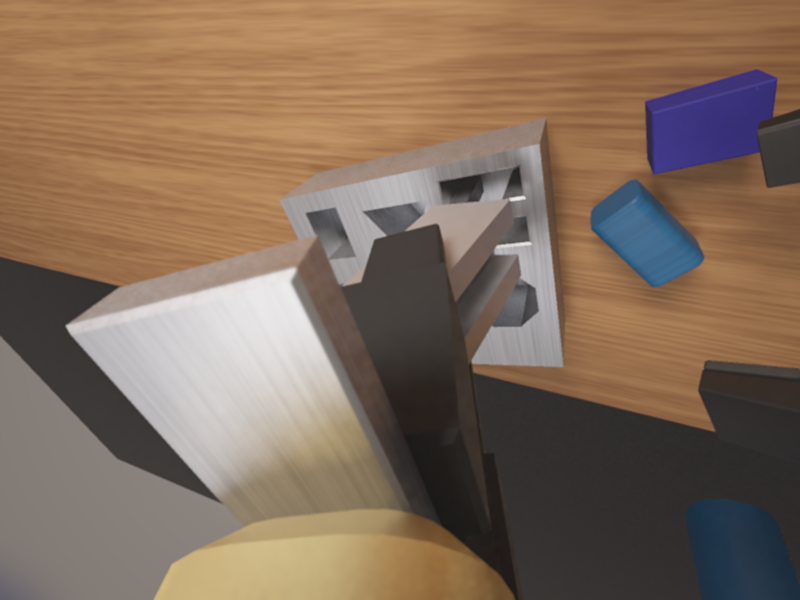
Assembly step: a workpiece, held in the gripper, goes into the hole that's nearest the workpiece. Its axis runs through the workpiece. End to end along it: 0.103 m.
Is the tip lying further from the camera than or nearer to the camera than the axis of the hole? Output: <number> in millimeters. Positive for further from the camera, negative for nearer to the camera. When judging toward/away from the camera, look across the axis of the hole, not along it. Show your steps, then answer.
Tip at [478, 238], hole at [484, 212]
Gap along the axis ≈ 26.9 mm
Pushed straight in, it lands at [489, 211]
Its miss has a component of 2.7 px nearer to the camera
Scale that way ≈ 1.98 px/mm
Offset = 2.7 / 1.98 = 1.4 mm
Answer: -1.4

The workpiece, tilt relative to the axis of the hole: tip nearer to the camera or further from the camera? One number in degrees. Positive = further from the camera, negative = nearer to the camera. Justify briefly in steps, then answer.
Tip at [478, 238]
20 mm back along its center line: [458, 262]
If it were straight, that would be at [468, 263]
The difference has a component of 2.6 px further from the camera
At about 2.18 px/mm, that's 2.6 / 2.18 = 1.2 mm
Its back end leans asin(1.2 / 20) = 3° that way, so its tip points nearer to the camera
Answer: -3

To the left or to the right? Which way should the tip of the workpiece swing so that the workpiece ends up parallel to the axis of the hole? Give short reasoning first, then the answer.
Tip at [478, 238]
20 mm back along its center line: [458, 262]
If it were straight, that would be at [468, 263]
The difference has a component of 9.1 px to the left
At about 2.62 px/mm, that's 9.1 / 2.62 = 3.5 mm
Its back end leans asin(3.5 / 20) = 10° that way, so its tip points to the right
Answer: left

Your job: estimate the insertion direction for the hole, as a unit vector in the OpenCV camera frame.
[0.34, -0.59, 0.73]

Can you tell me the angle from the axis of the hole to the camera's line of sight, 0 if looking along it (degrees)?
26

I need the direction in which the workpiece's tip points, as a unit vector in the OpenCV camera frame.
[0.51, -0.56, 0.65]

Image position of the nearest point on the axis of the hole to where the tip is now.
[472, 239]
